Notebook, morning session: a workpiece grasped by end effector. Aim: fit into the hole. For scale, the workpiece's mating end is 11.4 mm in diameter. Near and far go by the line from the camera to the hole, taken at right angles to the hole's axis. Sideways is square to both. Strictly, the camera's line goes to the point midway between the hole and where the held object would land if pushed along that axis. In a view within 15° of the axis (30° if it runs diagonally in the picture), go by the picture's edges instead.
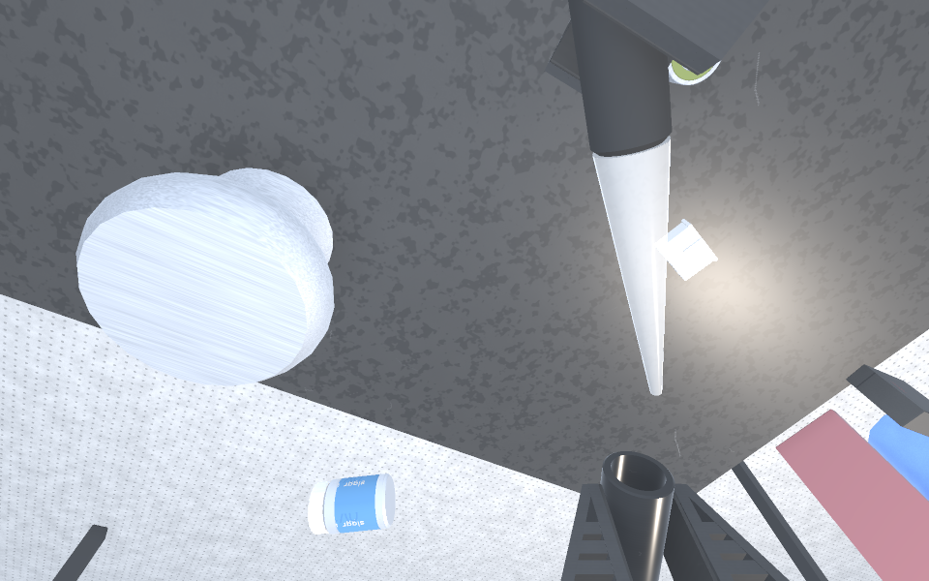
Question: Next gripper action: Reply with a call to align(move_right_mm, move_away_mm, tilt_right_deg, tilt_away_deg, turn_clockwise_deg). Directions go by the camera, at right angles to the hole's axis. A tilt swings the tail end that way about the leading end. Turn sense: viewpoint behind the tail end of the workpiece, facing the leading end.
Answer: align(-1.4, 2.2, 10, 17, 0)
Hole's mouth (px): (637, 471)
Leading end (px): (656, 391)
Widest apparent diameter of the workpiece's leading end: 12 px
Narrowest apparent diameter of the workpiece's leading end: 8 px
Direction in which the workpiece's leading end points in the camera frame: [0.28, 0.85, 0.44]
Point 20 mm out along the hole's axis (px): (648, 395)
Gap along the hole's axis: 22.3 mm
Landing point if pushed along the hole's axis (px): (643, 479)
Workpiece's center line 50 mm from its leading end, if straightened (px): (692, 140)
